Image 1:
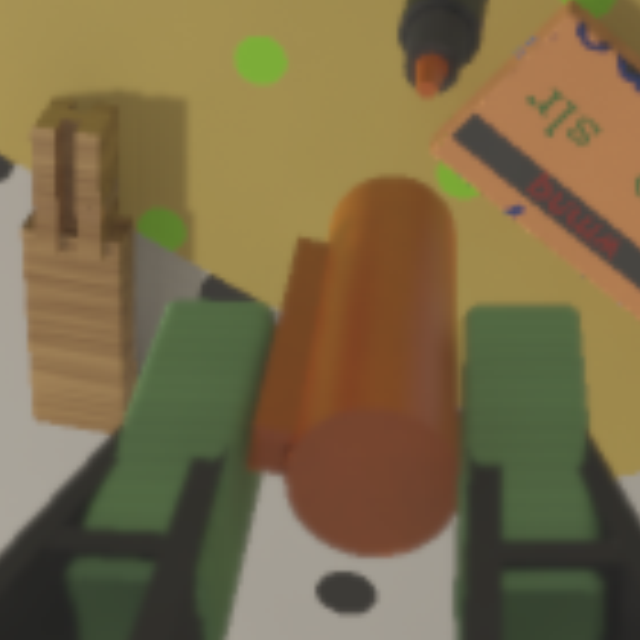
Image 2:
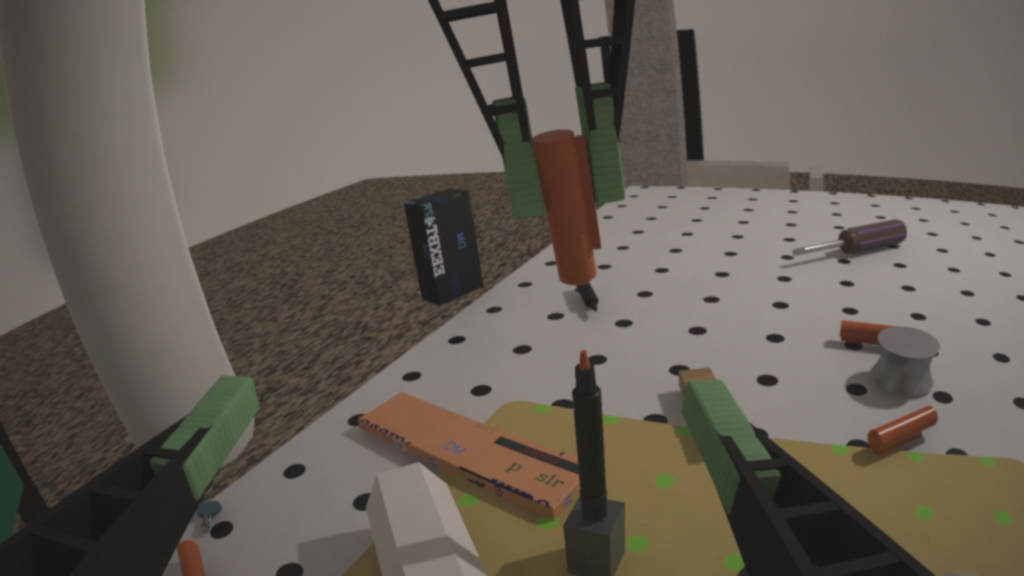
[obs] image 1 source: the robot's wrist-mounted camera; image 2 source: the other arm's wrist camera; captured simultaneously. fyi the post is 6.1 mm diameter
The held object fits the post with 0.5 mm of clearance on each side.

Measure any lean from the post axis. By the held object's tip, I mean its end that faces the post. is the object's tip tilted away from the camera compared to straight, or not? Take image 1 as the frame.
yes

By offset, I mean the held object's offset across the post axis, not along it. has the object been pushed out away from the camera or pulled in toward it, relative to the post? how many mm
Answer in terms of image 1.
pushed out away from the camera, 2.8 mm

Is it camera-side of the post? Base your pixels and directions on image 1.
No.

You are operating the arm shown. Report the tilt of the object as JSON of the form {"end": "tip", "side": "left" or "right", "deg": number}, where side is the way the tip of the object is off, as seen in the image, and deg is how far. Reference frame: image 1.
{"end": "tip", "side": "left", "deg": 3}

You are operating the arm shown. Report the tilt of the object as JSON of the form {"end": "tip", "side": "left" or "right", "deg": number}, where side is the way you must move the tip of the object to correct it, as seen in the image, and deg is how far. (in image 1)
{"end": "tip", "side": "right", "deg": 3}

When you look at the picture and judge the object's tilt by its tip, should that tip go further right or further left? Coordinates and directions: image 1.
The tip should go further right.
